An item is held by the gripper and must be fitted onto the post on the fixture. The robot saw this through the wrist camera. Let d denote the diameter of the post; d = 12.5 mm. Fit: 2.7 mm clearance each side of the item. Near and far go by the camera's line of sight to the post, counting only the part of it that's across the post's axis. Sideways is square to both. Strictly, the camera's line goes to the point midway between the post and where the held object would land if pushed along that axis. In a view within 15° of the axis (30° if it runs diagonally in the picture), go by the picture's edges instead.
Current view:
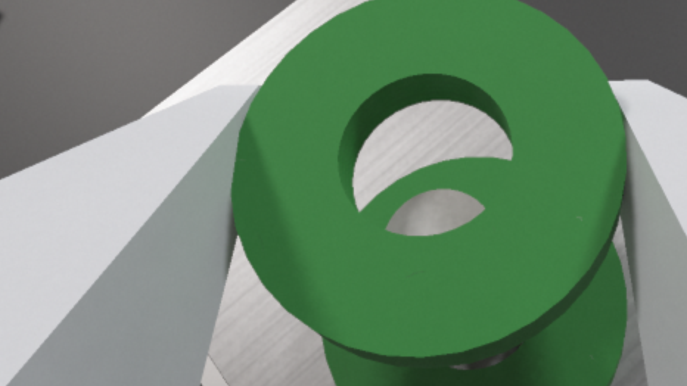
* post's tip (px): [439, 244]
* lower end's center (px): [434, 174]
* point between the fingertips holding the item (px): [434, 99]
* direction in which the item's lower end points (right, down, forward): [0.12, 0.47, 0.87]
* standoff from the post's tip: 2 mm

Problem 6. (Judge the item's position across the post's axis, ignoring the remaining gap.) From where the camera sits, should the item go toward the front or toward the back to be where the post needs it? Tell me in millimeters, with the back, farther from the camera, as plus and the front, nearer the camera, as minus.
-7 mm

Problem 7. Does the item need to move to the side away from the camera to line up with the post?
No

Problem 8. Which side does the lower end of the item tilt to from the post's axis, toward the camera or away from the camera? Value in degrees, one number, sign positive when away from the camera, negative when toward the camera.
+0.9

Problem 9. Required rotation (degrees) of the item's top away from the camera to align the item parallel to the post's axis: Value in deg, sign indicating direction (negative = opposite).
+0.9
